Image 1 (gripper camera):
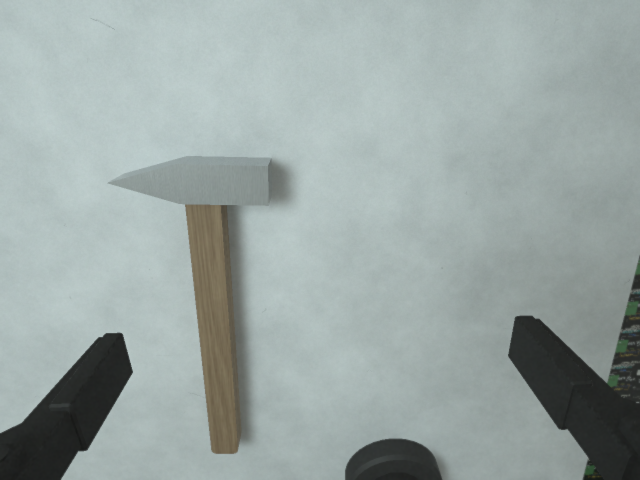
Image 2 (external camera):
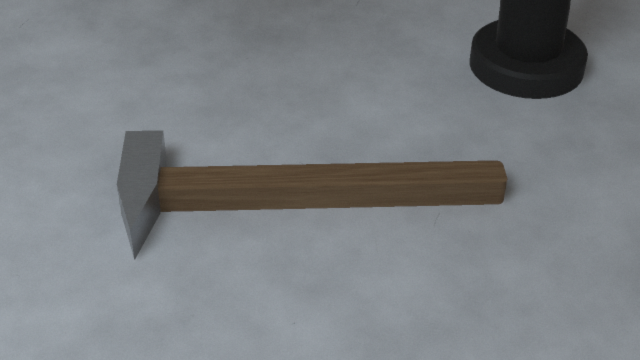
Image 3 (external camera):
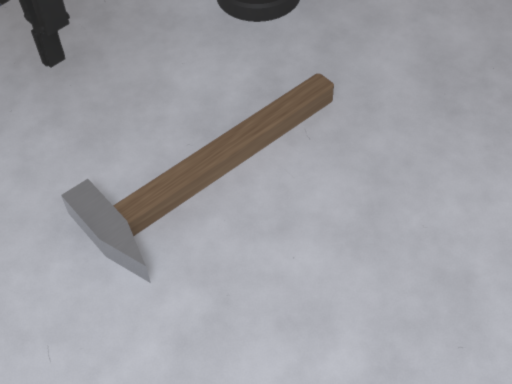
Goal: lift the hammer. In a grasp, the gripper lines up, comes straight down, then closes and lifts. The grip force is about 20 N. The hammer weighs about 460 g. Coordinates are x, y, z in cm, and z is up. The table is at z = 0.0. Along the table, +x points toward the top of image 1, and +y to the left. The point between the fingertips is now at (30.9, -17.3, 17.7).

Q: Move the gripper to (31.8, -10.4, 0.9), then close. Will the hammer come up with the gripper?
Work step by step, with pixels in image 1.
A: Open fingertips: (125, 177) and (291, 170)
Their height above the table: 0.9 cm
Way in: a finger hits the hammer at (113, 185).
Answer: No.

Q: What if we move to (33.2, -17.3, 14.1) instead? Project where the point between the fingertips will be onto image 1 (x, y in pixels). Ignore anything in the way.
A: (317, 223)

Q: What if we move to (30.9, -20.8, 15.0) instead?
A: (416, 292)

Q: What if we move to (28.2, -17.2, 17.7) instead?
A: (316, 415)

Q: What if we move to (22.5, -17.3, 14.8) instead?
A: (318, 461)

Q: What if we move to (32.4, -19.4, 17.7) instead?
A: (396, 295)

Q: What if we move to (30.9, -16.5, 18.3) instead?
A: (288, 358)

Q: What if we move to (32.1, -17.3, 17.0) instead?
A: (319, 293)

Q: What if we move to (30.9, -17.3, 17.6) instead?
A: (318, 340)
